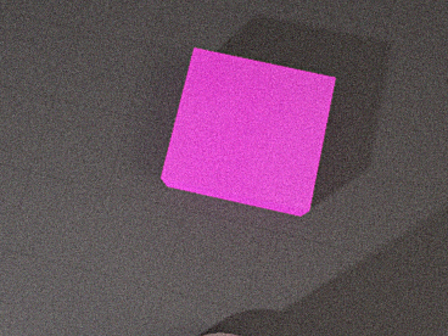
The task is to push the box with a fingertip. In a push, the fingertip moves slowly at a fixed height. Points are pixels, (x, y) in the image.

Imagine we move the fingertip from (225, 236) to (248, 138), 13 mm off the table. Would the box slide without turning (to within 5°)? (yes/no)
yes
